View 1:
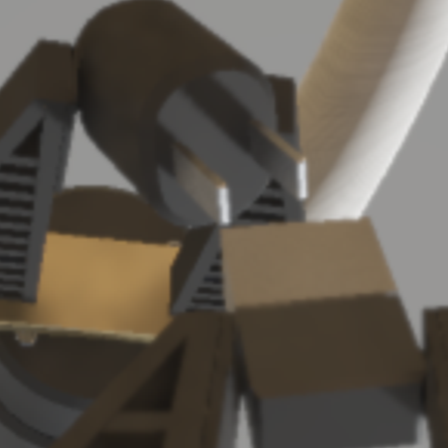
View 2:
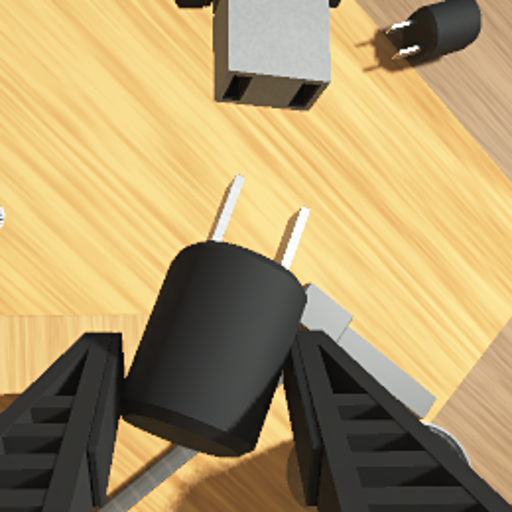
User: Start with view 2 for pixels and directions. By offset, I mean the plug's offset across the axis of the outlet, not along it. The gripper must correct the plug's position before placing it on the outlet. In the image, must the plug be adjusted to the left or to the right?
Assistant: To the right

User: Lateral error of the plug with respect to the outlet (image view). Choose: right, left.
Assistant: Left

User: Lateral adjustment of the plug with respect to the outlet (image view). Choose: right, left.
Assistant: Right

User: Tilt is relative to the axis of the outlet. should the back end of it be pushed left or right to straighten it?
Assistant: right

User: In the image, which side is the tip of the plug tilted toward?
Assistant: Right

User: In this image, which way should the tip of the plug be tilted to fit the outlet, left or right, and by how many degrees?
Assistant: Left, 20 degrees

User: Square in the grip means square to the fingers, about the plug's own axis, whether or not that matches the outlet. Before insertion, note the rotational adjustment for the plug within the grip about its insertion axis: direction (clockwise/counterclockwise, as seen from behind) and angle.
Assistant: Counterclockwise, 16°

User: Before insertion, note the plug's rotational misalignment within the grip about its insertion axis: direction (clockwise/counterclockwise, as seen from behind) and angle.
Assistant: Clockwise, 16°

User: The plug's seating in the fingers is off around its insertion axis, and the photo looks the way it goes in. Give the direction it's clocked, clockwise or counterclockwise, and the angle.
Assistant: clockwise, 16°

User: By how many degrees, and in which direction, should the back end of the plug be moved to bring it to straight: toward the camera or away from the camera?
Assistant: 8°, away from the camera

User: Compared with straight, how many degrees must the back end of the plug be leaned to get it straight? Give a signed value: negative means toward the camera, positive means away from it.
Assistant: +8°

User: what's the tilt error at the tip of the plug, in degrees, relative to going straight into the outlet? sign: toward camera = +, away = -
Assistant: -8°

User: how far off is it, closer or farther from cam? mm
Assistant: closer, 2.4 mm

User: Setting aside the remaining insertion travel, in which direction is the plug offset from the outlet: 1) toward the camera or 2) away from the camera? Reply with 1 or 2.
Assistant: 1

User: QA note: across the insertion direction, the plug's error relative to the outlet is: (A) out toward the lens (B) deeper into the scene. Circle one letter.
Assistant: A
